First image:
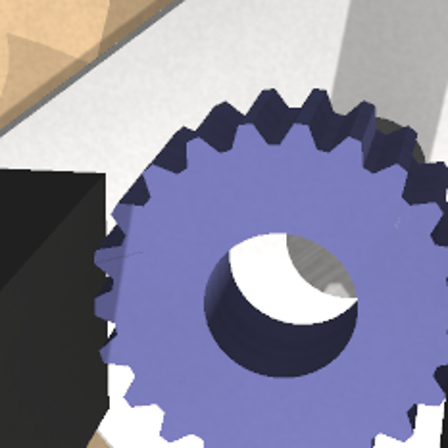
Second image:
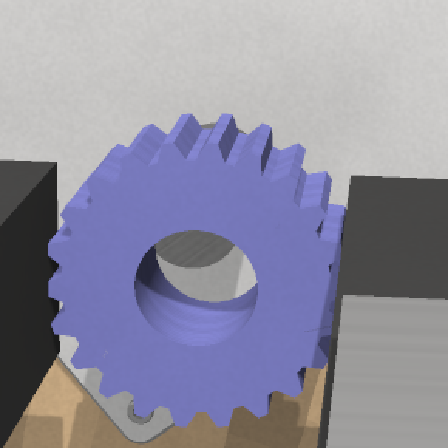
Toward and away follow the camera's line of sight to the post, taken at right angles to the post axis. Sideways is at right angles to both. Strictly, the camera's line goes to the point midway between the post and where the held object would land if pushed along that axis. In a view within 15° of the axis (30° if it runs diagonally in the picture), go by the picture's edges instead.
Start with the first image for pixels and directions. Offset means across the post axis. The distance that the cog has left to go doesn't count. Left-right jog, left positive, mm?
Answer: -4 mm
